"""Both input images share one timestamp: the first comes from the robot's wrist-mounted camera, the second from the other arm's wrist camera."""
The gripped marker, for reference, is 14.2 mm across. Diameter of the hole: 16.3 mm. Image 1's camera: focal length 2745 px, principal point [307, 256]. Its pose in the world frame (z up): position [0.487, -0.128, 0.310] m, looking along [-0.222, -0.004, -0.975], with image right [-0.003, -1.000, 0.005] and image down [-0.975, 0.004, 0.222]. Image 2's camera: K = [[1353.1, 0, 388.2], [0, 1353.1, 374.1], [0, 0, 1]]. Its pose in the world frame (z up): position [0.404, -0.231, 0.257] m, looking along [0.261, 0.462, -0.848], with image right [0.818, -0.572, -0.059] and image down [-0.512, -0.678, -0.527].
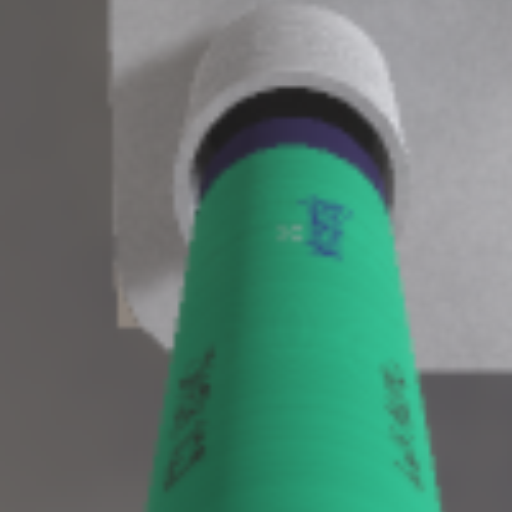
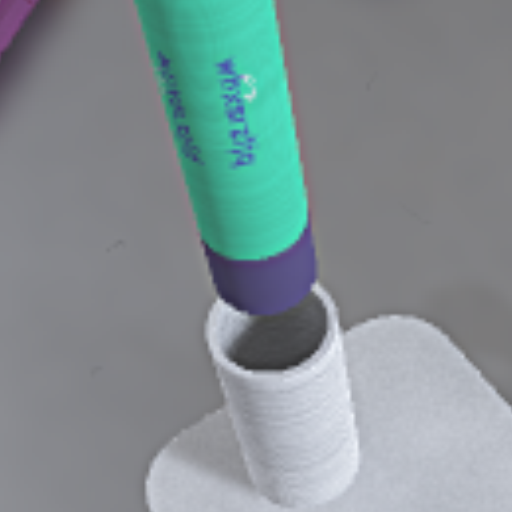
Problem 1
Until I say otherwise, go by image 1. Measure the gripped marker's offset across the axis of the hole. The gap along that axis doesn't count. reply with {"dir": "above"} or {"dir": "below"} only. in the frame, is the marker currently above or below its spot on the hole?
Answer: {"dir": "above"}
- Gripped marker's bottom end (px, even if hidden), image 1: [292, 207]
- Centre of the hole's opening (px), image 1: [291, 188]
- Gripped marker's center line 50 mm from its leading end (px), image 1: [292, 383]
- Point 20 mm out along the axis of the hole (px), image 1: [291, 243]
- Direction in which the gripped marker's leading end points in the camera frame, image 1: [-0.01, -0.22, 0.98]
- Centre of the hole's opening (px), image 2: [272, 324]
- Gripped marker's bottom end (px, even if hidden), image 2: [266, 276]
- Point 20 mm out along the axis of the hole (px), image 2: [251, 238]
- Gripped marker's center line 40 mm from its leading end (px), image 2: [218, 62]
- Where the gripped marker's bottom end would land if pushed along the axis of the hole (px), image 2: [276, 322]
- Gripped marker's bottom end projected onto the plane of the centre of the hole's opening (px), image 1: [292, 179]
